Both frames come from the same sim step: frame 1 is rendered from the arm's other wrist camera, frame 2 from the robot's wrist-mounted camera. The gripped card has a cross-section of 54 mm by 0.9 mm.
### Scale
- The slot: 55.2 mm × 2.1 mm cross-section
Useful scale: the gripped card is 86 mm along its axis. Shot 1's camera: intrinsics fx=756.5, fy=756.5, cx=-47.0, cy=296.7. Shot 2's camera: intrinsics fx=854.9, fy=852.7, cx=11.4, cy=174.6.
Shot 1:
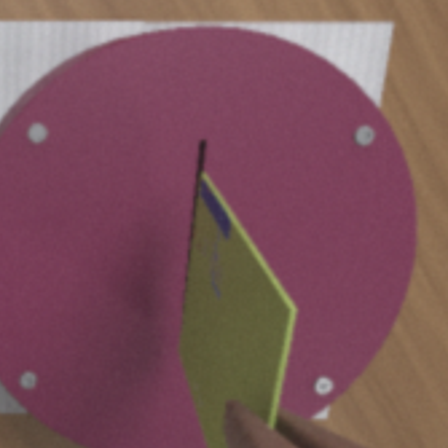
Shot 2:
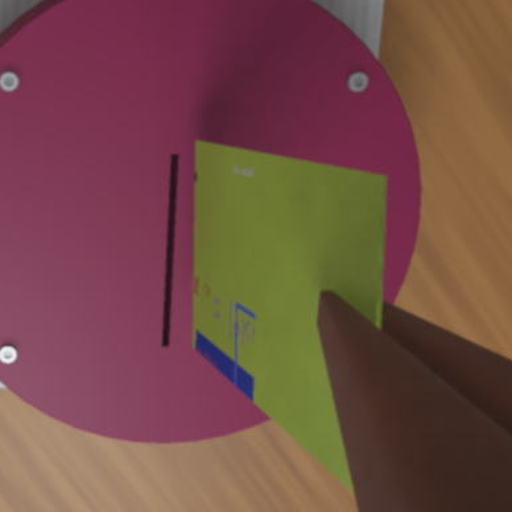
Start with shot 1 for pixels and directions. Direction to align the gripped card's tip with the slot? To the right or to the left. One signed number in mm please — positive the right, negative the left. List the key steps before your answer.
Tip at (190, 266), slot at (193, 234)
Gap along the axis ≈ 12.6 mm
Pushed straight in, it lands at (179, 255)
Its miss has a component of 12.4 px to the left
Scale that way ≈ 3.41 px/mm
Offset = 12.4 / 3.41 = 3.6 mm
Answer: 3.6

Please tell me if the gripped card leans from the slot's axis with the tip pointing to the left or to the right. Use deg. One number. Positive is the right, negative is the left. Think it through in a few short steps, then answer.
Tip at (190, 266)
50 mm back along its center line: (226, 350)
If it were straight, that would be at (252, 326)
The difference has a component of 21.7 px to the left
At about 4.61 px/mm, that's 21.7 / 4.61 = 4.7 mm
Its tail end leans asin(4.7 / 50) = 5° that way, so its tip points to the right
Answer: 5

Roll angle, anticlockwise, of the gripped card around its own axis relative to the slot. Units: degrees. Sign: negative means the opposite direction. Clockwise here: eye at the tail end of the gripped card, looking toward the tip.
0

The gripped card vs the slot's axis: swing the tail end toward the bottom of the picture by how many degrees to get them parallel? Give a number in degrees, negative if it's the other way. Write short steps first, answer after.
Tip at (190, 266)
50 mm back along its center line: (226, 350)
If it were straight, that would be at (252, 326)
The difference has a component of 25.9 px toward the bottom of the picture
At about 4.3 px/mm, that's 25.9 / 4.3 = 6.0 mm
Its tail end leans asin(6.0 / 50) = 7° that way, so its tip points toward the top of the picture
Answer: -7

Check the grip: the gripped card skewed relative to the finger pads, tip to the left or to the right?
right

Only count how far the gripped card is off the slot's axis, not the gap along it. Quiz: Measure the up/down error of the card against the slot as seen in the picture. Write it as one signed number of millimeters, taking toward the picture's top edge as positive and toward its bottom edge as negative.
-6.3 mm

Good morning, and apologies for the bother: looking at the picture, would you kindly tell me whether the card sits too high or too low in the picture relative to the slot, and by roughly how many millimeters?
Too low, by 6.3 mm
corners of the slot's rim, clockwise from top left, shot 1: (199, 140), (206, 140), (187, 322), (181, 322)
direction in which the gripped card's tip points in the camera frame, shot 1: [0.12, -0.41, 0.90]
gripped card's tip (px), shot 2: (195, 244)
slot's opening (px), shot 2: (170, 252)
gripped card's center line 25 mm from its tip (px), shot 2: (232, 265)
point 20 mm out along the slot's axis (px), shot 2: (186, 277)
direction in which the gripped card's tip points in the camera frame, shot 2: [-0.12, -0.10, 0.99]
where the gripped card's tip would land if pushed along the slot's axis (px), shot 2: (184, 230)

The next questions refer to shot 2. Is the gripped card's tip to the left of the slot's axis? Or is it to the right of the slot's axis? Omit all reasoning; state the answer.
right

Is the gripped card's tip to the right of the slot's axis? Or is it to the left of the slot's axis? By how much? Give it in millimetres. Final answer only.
3.6 mm right
